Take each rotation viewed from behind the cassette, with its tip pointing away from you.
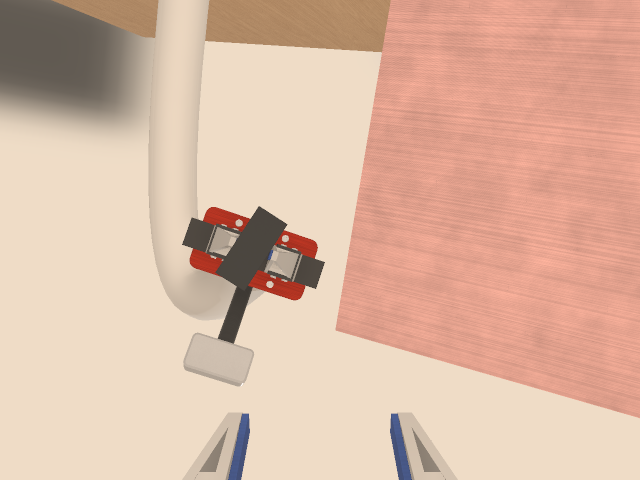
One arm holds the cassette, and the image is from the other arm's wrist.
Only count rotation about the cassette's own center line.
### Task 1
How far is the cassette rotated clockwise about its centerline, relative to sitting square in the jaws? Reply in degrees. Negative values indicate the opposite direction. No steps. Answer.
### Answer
-14.2

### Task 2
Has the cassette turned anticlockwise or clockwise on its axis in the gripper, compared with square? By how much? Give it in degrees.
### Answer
14.2 degrees anticlockwise

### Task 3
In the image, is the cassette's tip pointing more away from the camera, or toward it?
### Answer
Toward
